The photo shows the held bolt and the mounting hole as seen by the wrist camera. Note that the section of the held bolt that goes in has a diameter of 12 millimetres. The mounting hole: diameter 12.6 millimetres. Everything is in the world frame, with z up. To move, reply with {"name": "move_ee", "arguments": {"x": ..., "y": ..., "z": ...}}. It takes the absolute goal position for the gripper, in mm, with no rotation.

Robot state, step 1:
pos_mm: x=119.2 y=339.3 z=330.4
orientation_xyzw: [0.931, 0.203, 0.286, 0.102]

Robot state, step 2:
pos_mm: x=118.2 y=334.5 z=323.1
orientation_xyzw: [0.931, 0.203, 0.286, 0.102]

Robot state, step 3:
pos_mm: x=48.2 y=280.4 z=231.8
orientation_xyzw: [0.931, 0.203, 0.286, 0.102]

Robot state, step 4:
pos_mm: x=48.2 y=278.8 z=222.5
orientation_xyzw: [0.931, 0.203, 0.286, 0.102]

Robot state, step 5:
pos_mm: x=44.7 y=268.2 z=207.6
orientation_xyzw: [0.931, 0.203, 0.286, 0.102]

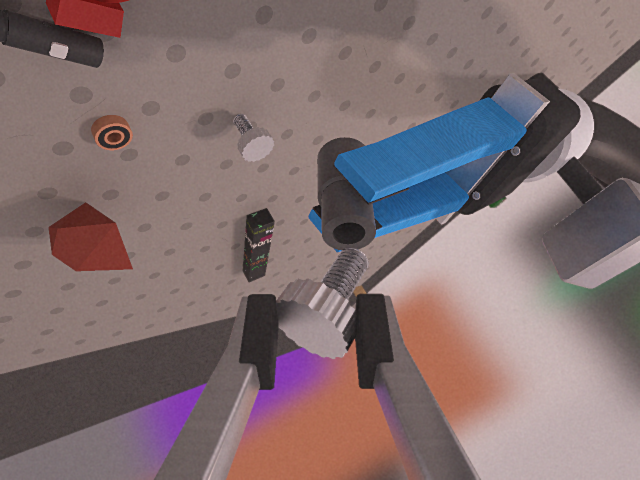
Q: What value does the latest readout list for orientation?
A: [0.931, 0.203, 0.286, 0.102]
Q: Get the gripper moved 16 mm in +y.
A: {"name": "move_ee", "arguments": {"x": 44.7, "y": 284.2, "z": 207.6}}
